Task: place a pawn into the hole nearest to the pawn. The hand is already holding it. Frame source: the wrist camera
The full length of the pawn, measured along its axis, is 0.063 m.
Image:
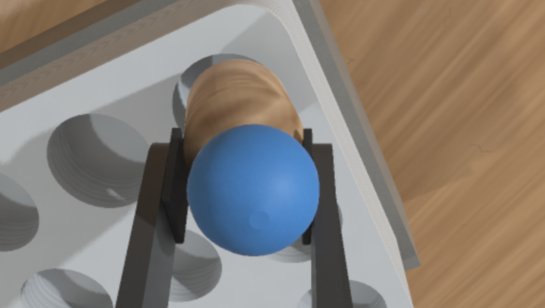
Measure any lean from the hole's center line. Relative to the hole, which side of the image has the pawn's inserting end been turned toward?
Left
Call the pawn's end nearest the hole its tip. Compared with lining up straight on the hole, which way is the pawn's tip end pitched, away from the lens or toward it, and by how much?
Away from the lens, 9°
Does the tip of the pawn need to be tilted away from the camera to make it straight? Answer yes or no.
no
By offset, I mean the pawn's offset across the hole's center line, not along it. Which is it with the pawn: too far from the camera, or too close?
Too close to the camera, 4.1 mm.
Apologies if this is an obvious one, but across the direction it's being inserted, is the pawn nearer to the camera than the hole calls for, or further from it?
nearer
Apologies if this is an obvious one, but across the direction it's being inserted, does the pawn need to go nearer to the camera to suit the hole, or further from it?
further
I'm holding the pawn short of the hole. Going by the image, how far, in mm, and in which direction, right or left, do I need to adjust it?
2.3 mm, left
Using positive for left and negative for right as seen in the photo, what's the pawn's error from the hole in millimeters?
-2.3 mm
